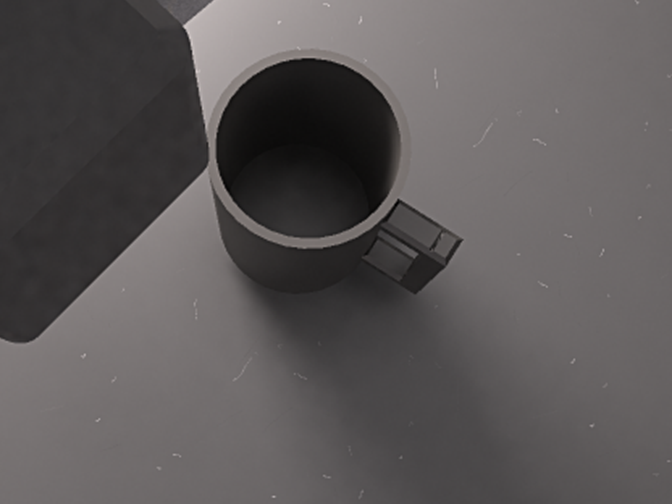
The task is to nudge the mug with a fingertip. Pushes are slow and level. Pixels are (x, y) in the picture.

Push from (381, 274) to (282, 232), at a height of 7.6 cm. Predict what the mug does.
It slides, and turns clockwise by about 30° (seen from above).
